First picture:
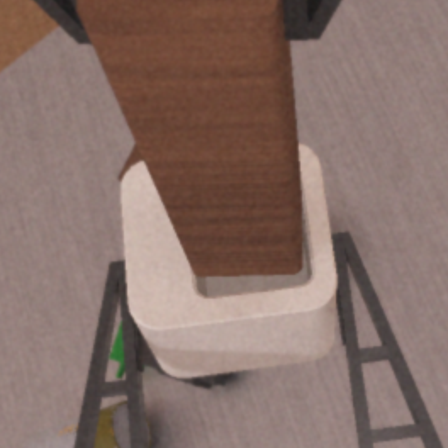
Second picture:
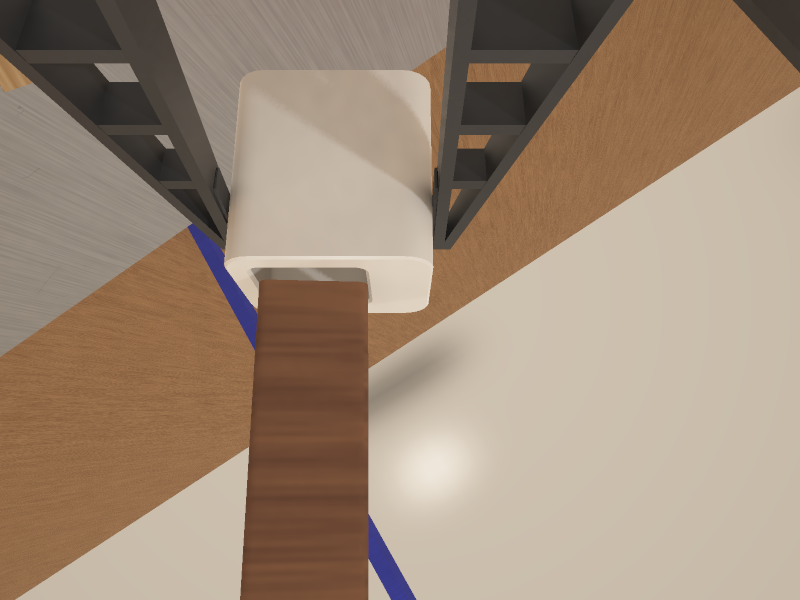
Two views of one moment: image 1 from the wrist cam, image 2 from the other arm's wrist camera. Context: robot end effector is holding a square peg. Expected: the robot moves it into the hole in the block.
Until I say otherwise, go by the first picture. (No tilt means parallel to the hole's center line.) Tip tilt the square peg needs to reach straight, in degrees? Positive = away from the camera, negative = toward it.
-2°

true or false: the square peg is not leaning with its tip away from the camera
false

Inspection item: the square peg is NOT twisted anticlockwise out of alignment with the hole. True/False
True

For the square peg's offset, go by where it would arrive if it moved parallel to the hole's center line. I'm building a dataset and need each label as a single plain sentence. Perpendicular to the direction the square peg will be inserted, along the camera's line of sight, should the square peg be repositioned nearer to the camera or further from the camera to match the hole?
It should be repositioned nearer to the camera.

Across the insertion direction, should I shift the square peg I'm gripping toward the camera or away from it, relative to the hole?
I should shift it toward the camera.
